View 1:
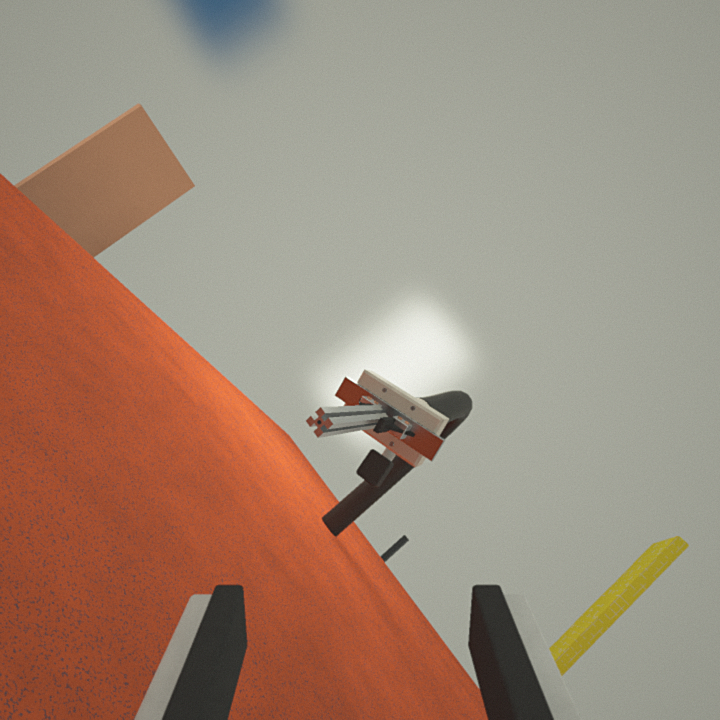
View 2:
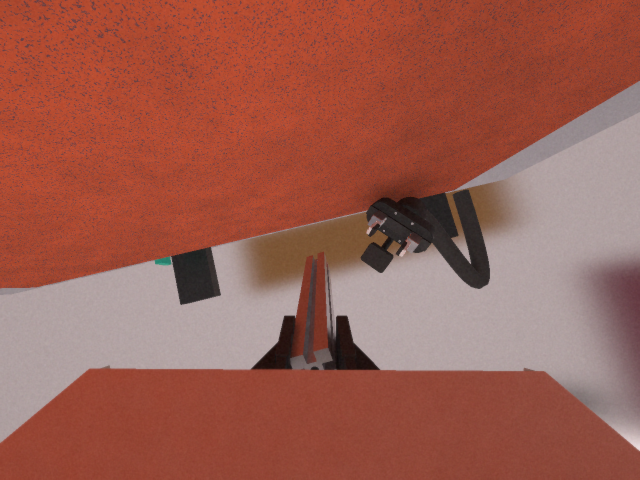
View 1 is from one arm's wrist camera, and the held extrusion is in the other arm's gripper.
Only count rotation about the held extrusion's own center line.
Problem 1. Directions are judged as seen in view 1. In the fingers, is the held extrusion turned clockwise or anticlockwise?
clockwise

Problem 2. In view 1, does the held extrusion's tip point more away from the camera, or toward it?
toward

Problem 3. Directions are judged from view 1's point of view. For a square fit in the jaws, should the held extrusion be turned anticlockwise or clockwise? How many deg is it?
anticlockwise, 19 degrees
